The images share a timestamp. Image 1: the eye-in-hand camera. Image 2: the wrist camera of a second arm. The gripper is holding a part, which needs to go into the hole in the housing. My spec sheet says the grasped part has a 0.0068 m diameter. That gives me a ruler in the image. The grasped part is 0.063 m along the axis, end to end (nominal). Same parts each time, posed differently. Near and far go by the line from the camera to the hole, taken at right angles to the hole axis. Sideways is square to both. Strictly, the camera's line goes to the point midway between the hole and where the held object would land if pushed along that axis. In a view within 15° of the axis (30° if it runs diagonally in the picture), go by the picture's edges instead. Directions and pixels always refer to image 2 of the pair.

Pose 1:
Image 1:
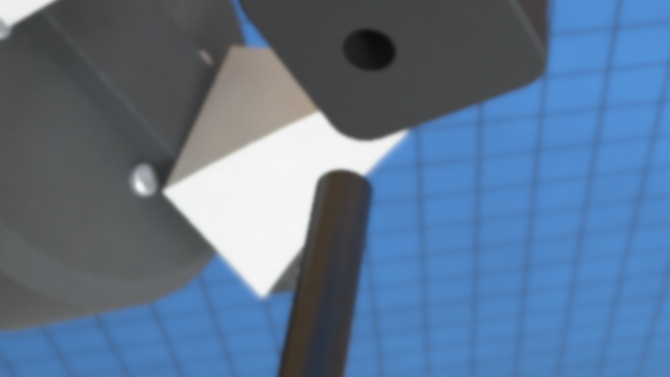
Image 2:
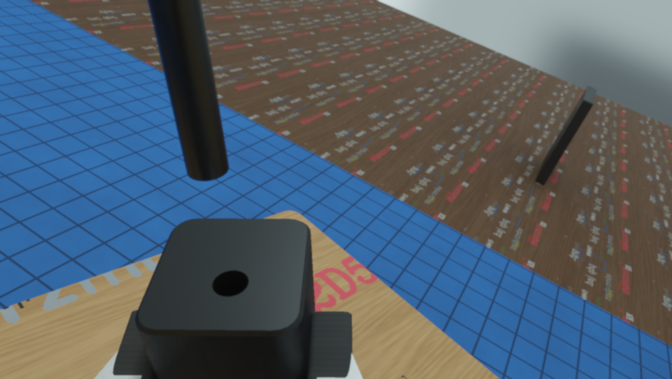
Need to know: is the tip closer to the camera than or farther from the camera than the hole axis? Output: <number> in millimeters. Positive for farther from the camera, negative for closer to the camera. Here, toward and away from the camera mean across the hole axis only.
0.0
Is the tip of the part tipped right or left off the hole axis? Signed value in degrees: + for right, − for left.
0.0
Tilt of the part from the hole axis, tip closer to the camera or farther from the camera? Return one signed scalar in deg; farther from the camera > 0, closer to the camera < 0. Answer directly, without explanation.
0.0
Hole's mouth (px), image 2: [230, 283]
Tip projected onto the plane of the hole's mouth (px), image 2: [230, 283]
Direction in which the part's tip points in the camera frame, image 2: [0.01, 0.80, 0.61]

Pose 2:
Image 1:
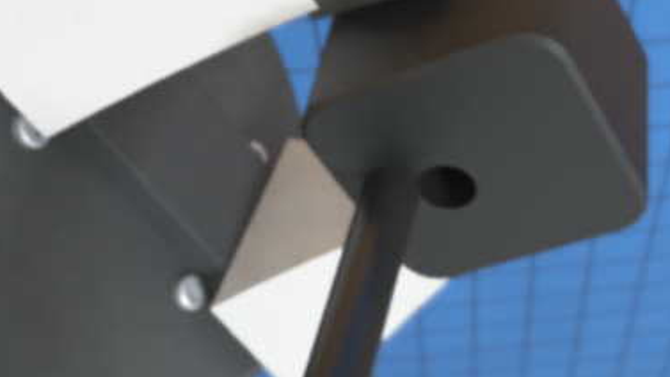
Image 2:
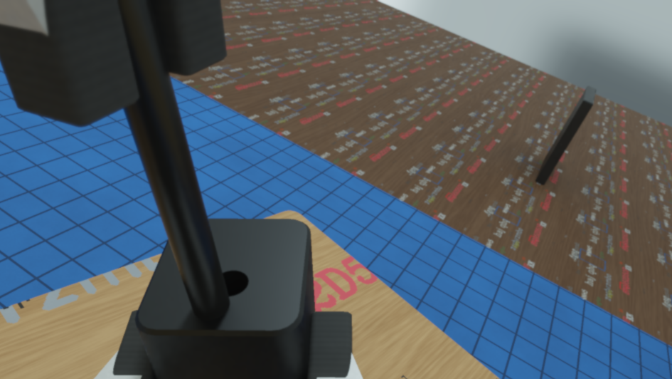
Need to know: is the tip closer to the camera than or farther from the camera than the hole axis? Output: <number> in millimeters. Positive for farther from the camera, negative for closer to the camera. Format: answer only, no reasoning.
-4.8
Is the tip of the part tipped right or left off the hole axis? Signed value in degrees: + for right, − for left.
2.2
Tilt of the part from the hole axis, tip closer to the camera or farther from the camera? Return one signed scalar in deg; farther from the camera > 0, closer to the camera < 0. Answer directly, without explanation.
2.5
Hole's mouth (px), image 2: [230, 283]
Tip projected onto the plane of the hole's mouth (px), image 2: [211, 306]
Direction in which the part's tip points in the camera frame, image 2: [0.04, 0.76, 0.65]

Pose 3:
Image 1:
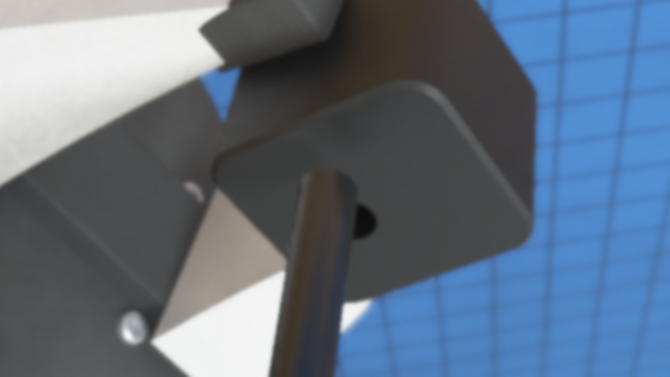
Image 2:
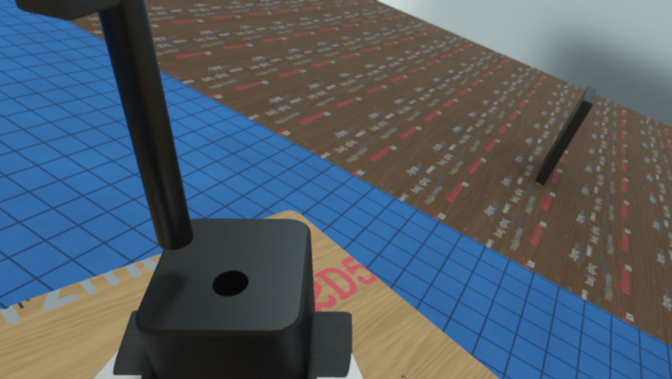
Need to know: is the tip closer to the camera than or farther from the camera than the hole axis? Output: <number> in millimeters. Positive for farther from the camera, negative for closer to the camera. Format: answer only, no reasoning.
8.7
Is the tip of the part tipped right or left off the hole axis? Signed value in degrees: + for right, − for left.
-1.5
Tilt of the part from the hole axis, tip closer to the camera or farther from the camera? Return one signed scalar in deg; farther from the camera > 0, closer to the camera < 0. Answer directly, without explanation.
-1.4
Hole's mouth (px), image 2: [230, 283]
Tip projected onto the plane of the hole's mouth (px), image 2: [182, 264]
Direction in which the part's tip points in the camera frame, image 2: [0.00, 0.81, 0.58]

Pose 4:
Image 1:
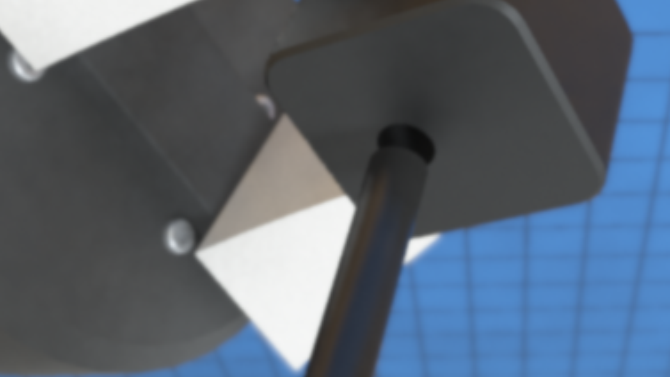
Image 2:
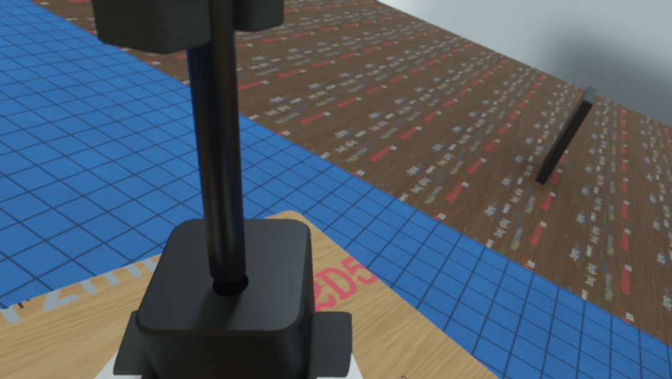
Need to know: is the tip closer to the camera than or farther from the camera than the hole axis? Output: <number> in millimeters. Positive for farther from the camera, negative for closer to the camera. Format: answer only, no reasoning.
0.0
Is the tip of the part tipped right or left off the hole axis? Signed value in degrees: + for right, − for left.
-4.7
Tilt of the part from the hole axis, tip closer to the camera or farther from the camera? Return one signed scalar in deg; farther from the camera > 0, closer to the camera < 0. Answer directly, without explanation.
1.8
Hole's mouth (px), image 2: [230, 283]
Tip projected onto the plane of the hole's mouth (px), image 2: [230, 283]
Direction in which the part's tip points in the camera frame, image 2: [-0.07, 0.79, 0.61]

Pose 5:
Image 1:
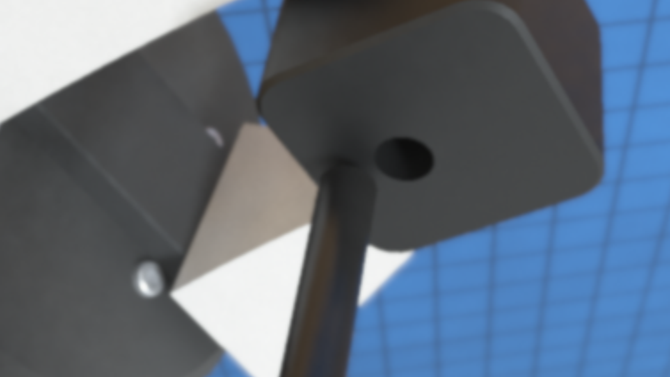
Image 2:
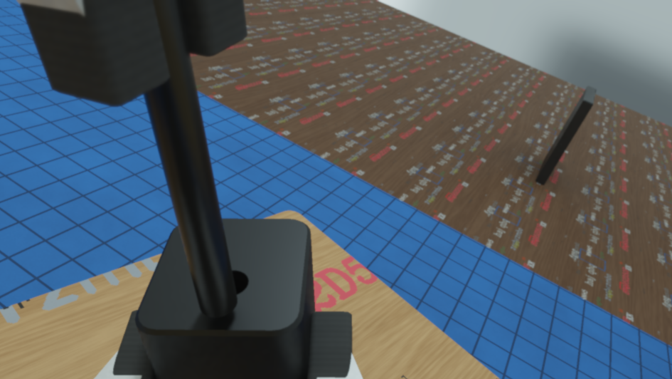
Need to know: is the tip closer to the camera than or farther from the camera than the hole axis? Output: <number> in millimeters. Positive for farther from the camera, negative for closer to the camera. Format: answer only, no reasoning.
-6.4
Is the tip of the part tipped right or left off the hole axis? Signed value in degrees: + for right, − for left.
0.1
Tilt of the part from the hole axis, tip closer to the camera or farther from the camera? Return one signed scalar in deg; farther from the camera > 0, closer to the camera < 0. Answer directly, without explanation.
0.5
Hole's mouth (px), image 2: [230, 283]
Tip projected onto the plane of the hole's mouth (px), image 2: [220, 310]
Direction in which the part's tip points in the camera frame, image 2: [0.01, 0.79, 0.61]

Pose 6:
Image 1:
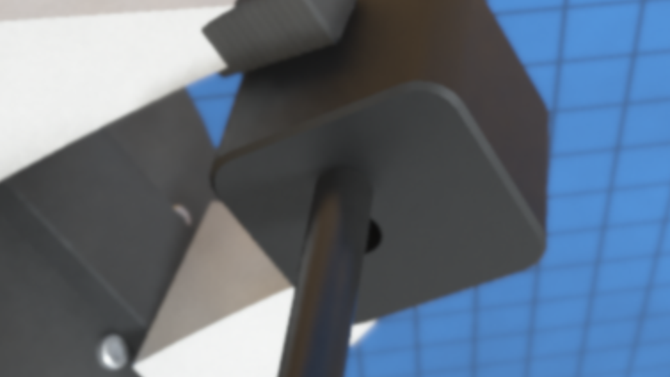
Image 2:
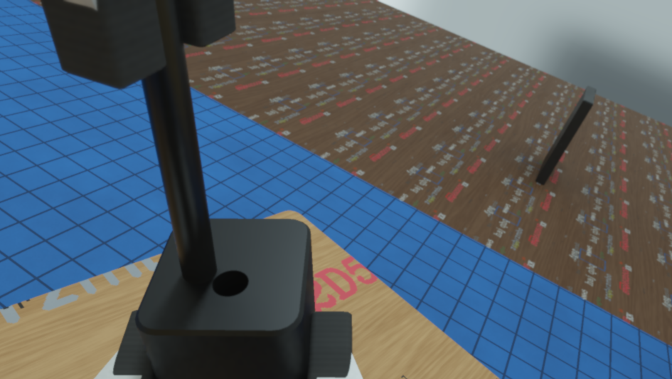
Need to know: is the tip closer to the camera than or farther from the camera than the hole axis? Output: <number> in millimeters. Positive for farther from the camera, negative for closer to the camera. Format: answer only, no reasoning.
5.0
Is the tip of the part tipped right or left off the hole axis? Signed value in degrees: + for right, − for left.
-2.5
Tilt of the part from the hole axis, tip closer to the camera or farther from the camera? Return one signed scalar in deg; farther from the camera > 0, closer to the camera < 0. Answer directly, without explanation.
2.5
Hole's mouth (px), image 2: [230, 283]
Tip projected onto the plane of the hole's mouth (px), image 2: [199, 272]
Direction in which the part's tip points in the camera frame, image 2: [-0.04, 0.78, 0.63]
